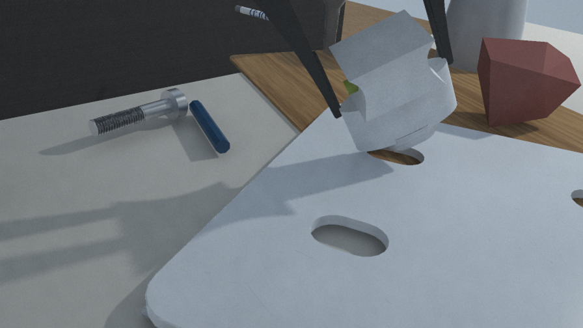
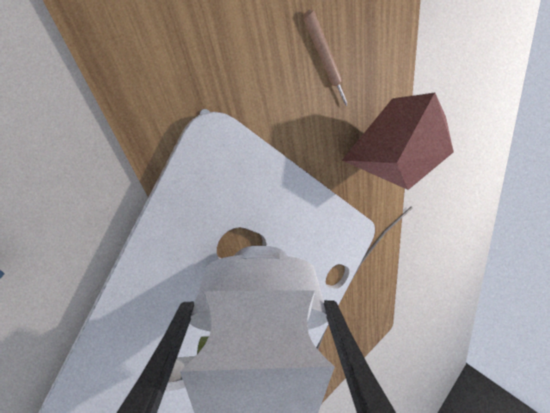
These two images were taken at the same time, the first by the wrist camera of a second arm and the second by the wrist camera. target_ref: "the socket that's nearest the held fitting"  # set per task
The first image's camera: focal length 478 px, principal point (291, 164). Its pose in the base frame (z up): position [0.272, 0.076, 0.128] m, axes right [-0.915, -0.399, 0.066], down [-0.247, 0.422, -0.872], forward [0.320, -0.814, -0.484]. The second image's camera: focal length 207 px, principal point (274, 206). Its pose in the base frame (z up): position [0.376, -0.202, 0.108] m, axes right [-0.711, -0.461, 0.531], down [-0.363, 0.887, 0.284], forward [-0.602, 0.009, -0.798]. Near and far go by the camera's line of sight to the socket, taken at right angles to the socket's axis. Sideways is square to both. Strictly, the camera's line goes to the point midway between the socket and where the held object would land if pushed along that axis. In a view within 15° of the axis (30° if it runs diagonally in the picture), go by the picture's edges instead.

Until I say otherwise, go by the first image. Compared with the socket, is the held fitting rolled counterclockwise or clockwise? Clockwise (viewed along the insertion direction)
Counterclockwise
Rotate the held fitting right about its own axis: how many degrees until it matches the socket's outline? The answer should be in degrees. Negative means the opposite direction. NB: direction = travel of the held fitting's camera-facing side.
-33
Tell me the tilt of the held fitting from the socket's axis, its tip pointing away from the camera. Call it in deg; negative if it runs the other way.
22
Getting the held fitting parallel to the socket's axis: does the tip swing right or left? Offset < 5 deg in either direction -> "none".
Left
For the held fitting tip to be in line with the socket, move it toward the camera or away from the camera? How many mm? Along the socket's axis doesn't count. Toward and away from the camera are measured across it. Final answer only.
Away, 0.5 mm
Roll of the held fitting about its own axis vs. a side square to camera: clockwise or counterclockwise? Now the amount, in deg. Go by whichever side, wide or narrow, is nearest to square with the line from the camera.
Counterclockwise, 10 deg
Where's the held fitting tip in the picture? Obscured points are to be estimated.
(408, 134)
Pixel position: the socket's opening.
(394, 152)
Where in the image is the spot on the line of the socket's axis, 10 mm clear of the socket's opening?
(397, 136)
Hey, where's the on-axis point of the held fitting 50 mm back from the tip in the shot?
(383, 61)
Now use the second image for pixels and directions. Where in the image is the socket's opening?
(243, 248)
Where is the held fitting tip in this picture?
(261, 260)
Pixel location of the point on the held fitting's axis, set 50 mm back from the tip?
(259, 361)
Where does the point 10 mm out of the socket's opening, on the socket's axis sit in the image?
(250, 256)
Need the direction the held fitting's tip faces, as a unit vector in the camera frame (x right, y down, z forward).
[-0.05, -0.48, 0.88]
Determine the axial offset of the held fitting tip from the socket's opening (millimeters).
13.0 mm
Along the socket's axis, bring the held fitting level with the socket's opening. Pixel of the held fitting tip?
(250, 250)
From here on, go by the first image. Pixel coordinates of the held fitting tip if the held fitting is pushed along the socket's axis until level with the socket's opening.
(404, 155)
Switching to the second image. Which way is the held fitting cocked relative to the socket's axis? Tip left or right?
Right
